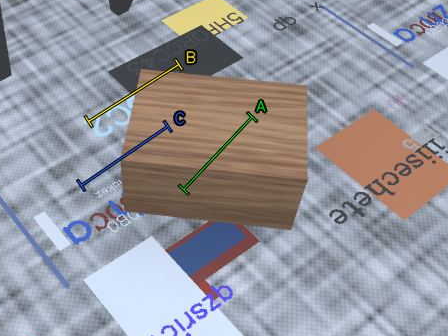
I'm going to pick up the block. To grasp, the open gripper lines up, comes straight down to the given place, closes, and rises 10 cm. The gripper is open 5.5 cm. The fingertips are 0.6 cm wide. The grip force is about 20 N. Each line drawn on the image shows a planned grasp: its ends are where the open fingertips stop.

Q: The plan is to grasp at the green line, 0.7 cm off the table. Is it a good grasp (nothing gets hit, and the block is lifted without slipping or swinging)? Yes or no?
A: No
